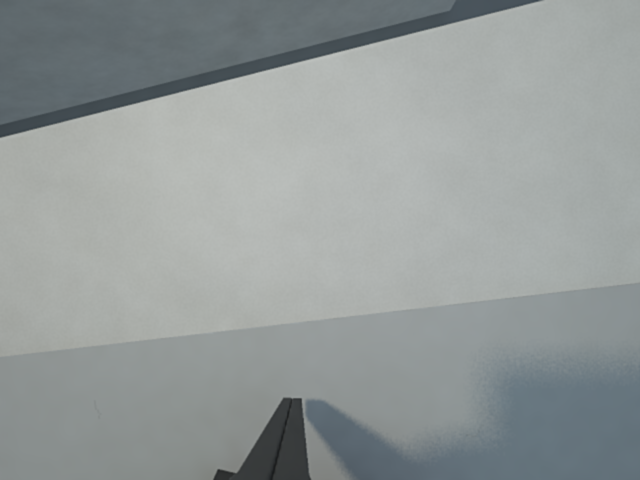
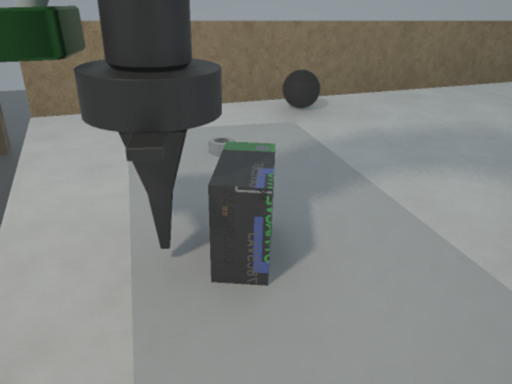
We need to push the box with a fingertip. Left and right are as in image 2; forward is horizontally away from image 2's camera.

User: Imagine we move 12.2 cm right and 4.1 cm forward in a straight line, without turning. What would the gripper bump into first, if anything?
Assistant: The box
